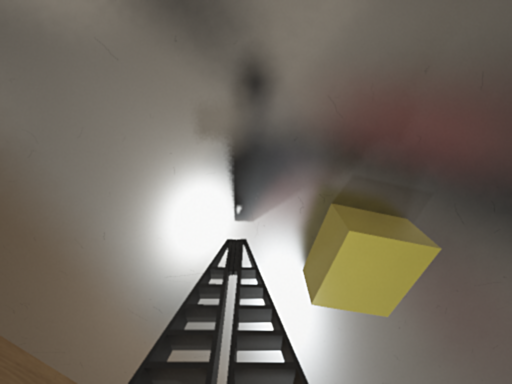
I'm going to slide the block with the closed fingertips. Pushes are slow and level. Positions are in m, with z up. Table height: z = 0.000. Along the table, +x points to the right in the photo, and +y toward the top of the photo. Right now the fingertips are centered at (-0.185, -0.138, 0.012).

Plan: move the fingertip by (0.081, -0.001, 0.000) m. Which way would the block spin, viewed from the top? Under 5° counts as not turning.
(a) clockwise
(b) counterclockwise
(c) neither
a

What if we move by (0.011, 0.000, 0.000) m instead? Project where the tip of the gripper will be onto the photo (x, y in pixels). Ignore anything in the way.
(254, 241)

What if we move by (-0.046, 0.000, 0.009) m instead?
(153, 251)
